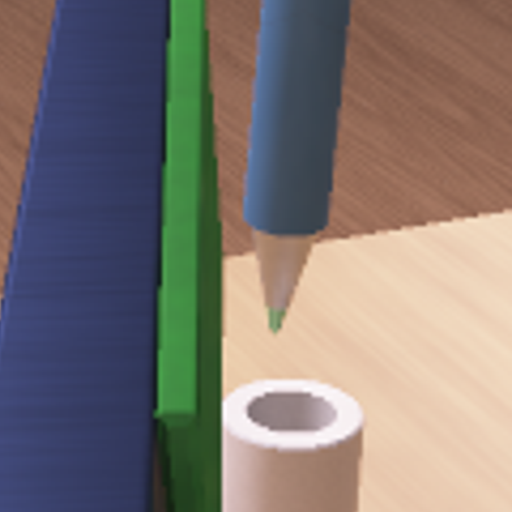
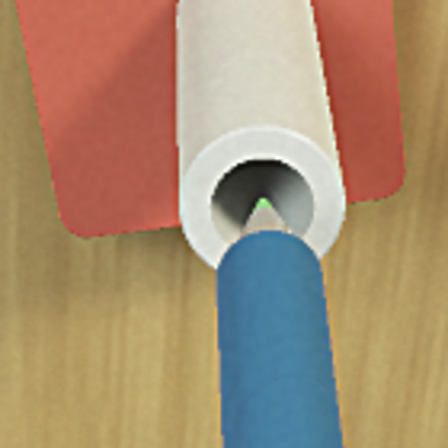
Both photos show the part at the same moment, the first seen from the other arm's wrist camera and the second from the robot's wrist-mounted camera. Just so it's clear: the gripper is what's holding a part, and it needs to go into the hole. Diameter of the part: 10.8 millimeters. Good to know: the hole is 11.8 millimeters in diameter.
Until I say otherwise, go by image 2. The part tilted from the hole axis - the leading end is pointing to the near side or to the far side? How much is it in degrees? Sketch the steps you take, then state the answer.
Leading end at (263,203)
30 mm back along its center line: (274,350)
If it were straight, that would be at (275,334)
The difference has a component of 16.4 px to the far side
At about 9.48 px/mm, that's 16.4 / 9.48 = 1.7 mm
Its tail end leans asin(1.7 / 30) = 3° that way, so its leading end points to the near side
=> Near side, 3°

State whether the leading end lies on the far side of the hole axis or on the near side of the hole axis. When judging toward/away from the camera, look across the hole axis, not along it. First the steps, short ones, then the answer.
Image 2: leading end at (263,203), hole at (262,208)
Image 1: leading end at (274,331), hole at (291,411)
Let g be the gap along the axis, d the offset away from image 2's camera, and s the offset to the right in image 2
s ≈ 0.1 mm
In image 2 it looks -0.5 mm out along the axis: 0.4 g + 0.91 d = -0.5
In image 1 it looks 9.9 mm out along the axis: 0.89 g - 0.36 d + 0.3 s = 9.9
Solving: g = 9.2 mm, d = -4.6 mm
=> Near side
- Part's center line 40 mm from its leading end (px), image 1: (302,43)
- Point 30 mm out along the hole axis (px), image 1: (305,194)
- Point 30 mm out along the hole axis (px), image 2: (274,332)
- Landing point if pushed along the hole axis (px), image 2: (260,168)
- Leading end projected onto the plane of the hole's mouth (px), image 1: (270,397)

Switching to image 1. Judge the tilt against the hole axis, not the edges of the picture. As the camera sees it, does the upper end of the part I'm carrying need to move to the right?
No
